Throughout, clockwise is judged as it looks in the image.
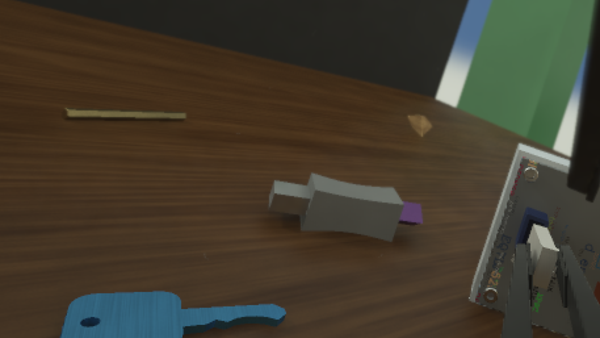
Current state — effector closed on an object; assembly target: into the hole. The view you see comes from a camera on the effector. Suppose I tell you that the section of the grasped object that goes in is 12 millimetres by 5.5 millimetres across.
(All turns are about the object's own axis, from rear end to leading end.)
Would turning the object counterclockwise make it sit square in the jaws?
yes
